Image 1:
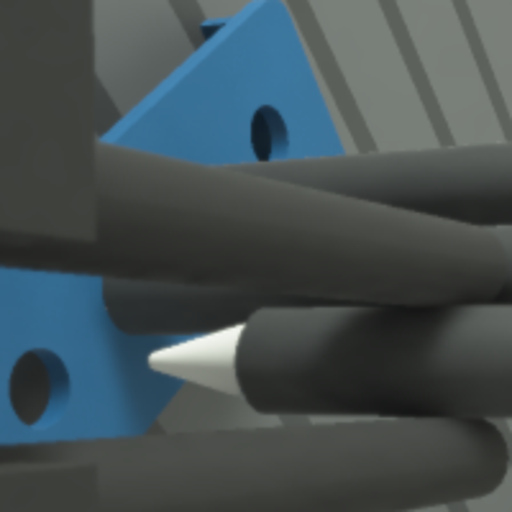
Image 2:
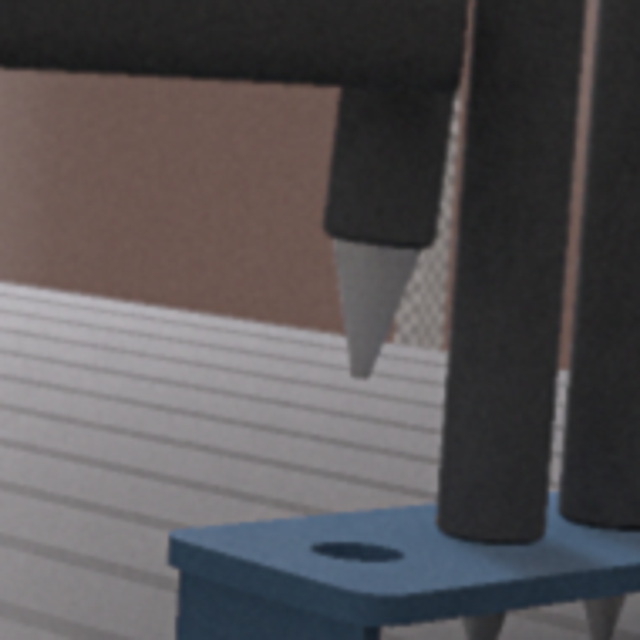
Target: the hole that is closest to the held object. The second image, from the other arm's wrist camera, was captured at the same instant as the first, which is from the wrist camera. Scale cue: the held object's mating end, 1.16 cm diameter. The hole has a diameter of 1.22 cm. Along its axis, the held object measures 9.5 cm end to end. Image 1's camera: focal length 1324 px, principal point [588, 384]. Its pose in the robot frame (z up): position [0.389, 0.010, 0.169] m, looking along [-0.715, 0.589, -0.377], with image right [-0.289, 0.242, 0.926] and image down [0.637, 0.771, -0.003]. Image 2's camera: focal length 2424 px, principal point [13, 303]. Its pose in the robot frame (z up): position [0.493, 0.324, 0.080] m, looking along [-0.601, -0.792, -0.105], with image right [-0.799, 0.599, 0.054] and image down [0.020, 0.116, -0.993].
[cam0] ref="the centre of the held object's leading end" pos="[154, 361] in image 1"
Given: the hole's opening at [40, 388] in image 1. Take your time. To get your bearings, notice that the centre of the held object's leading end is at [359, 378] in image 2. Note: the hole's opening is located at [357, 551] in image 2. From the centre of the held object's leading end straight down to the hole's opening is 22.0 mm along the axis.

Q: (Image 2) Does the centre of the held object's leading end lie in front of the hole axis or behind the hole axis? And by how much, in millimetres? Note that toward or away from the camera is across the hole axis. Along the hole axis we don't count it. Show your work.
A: Image 2: tip at [359, 378], hole at [357, 551]
Image 1: tip at [154, 361], hole at [40, 388]
Let g be the gap along the axis, d the offset away from image 2's camera, and s the offset to the right in image 2
s ≈ -1.2 mm
In image 2 it looks 22.3 mm out along the axis: 0.98 g + 0.2 d = 22.3
In image 1 it looks -3.9 mm across the axis (down is positive): -0.99 d + 0.1 s = -3.9
Solving: g = 22.0 mm, d = 3.8 mm
=> Behind, 3.8 mm

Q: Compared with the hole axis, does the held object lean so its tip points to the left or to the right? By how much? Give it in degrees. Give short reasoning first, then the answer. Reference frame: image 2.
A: Tip at [359, 378]
30 mm back along its center line: [390, 147]
If it were straight, that would be at [376, 145]
The difference has a component of 14.4 px to the right
At about 7.92 px/mm, that's 14.4 / 7.92 = 1.8 mm
Its back end leans asin(1.8 / 30) = 3° that way, so its tip points to the left
=> Left, 3°
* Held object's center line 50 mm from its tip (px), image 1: [474, 362]
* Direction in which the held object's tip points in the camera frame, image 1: [-0.95, -0.01, 0.32]
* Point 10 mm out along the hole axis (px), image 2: [362, 475]
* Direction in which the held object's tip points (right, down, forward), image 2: [-0.11, 0.99, 0.12]
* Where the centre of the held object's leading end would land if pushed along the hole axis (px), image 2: [348, 545]
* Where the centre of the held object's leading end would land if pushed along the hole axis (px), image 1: [36, 362]

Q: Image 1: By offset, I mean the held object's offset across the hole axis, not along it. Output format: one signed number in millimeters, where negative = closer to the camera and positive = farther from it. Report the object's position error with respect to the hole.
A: -0.8

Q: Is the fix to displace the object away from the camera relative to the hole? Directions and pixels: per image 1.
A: Yes
